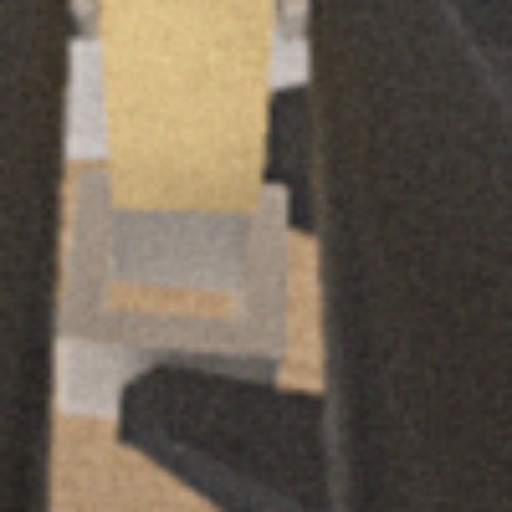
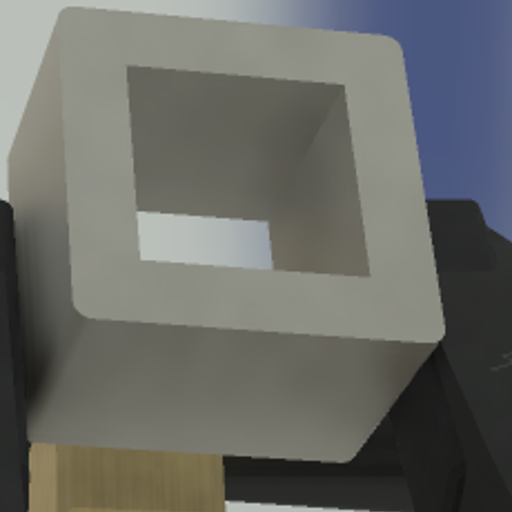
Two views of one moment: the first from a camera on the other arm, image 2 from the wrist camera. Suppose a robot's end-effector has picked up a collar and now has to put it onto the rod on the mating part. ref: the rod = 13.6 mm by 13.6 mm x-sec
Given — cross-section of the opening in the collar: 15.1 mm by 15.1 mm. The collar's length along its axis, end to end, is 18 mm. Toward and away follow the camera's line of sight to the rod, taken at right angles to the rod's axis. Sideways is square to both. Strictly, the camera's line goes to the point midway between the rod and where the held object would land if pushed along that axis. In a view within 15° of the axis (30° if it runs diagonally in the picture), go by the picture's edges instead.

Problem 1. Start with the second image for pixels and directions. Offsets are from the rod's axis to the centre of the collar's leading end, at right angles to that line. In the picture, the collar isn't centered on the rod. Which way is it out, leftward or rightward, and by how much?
Leftward, 1.6 mm
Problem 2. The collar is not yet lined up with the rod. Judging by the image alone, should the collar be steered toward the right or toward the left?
Toward the right
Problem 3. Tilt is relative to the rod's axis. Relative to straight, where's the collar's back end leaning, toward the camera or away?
It's leaning away from the camera.
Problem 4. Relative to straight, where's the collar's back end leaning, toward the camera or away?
It's leaning away from the camera.
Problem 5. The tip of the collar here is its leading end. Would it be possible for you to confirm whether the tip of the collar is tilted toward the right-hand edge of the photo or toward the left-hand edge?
It is tilted toward the left-hand edge.
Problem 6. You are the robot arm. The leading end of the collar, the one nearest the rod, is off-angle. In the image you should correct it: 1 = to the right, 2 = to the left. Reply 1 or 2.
1
